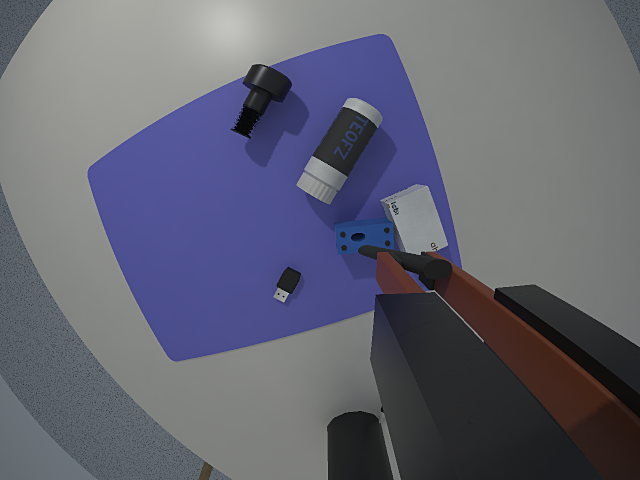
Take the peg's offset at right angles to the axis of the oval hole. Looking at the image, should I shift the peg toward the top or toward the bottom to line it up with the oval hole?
Shift it toward the bottom of the image.
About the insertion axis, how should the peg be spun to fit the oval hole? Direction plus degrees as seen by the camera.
CCW 6°
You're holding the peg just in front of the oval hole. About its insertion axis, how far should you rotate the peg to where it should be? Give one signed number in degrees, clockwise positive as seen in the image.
-6°
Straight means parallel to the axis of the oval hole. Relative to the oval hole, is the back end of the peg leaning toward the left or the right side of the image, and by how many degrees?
Toward the right side, 7 degrees
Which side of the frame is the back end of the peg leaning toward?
Right
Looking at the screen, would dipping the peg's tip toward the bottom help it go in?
No
